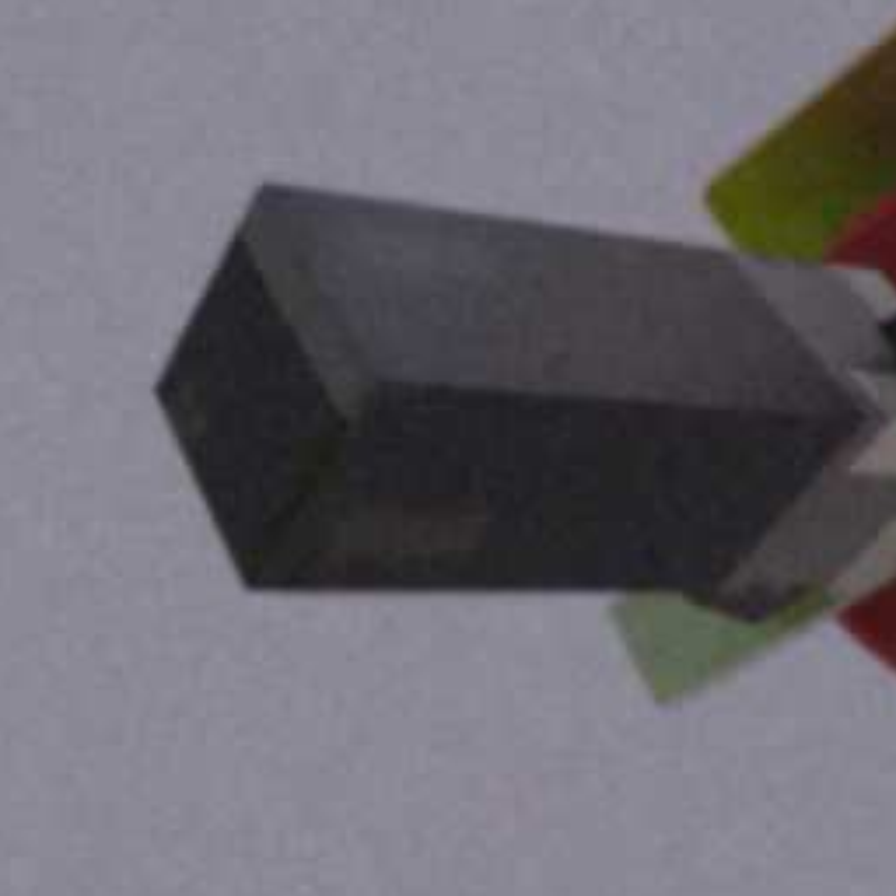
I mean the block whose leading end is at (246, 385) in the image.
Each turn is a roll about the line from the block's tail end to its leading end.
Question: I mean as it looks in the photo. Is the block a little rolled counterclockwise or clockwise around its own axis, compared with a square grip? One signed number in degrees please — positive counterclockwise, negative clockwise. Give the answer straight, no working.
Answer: 12
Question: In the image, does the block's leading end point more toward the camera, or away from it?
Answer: toward
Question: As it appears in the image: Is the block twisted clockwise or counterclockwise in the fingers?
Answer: counterclockwise
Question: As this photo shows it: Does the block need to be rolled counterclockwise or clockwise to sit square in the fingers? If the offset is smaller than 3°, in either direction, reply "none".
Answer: clockwise
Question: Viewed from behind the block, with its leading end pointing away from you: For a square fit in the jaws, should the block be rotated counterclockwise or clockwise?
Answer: counterclockwise
